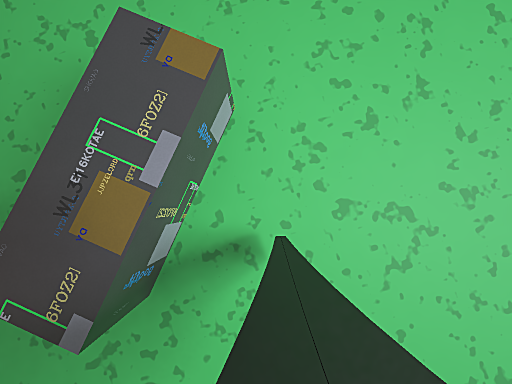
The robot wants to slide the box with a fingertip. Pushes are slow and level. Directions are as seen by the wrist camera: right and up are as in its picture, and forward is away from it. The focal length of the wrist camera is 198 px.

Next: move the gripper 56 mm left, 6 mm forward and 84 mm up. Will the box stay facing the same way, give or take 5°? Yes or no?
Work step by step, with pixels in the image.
The push goes from (279, 248) to (181, 99).
In the image, it goes mostly up.
The center of mass is at (136, 177). Projected to the push's height, it's at (149, 181).
The push's line passes right of the center of mass.
Pushing up, right of the center of mass, turns it counterclockwise.
Answer: No

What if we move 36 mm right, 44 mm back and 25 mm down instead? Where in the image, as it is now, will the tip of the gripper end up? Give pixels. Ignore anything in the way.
(408, 364)

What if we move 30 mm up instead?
(279, 194)

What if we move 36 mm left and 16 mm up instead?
(214, 220)

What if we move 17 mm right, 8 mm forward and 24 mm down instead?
(306, 284)
